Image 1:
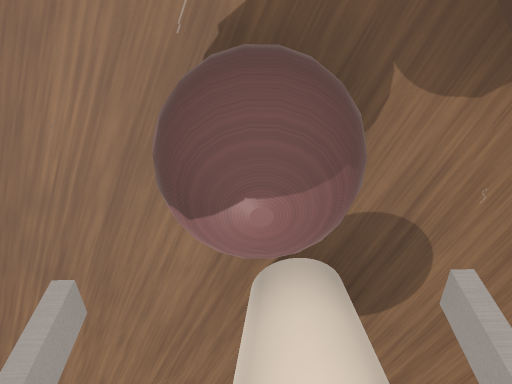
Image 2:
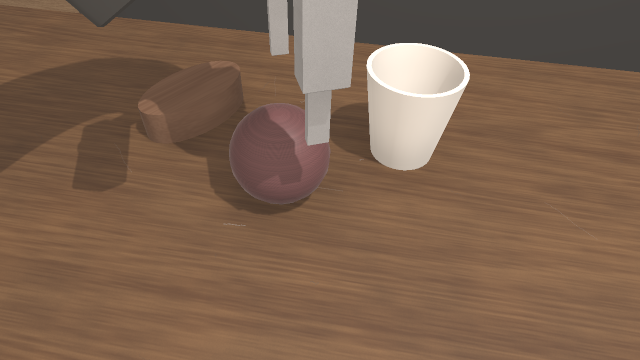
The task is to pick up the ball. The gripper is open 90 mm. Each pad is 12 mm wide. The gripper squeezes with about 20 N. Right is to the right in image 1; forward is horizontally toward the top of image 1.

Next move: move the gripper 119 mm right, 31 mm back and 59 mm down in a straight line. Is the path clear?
No
